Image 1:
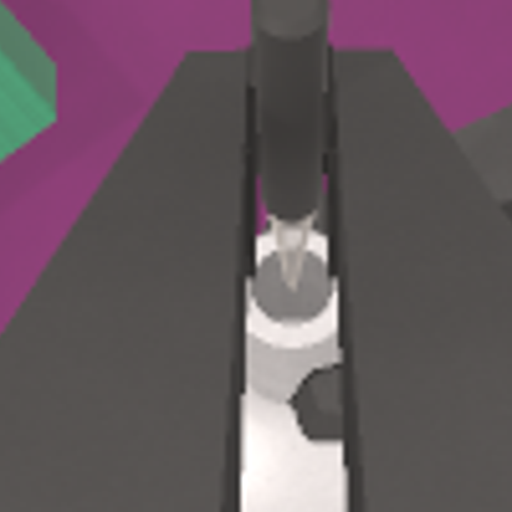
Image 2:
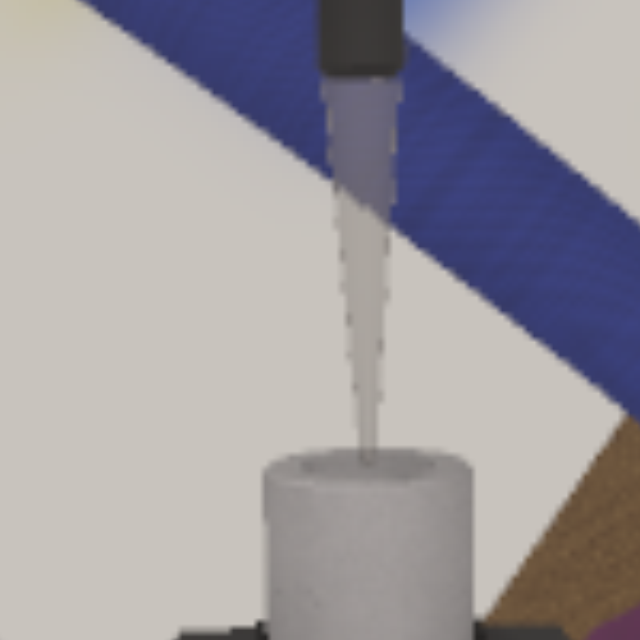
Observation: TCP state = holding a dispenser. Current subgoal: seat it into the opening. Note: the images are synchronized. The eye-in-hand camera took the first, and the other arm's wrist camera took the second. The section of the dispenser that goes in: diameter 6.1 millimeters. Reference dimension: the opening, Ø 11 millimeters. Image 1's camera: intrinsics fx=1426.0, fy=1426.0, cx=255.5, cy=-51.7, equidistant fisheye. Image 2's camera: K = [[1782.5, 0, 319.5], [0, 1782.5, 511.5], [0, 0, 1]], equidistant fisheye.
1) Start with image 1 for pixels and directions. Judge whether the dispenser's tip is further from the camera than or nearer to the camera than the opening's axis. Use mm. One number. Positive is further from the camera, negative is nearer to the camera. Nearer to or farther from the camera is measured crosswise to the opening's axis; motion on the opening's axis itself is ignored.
0.0
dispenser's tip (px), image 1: [292, 285]
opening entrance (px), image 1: [292, 285]
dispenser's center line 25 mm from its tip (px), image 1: [291, 215]
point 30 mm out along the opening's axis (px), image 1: [291, 199]
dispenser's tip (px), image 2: [367, 462]
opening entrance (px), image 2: [367, 464]
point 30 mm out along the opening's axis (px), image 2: [361, 89]
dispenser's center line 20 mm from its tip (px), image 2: [363, 213]
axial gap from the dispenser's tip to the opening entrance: 0.1 mm
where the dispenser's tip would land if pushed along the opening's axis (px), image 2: [367, 464]
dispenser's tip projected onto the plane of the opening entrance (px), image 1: [292, 285]
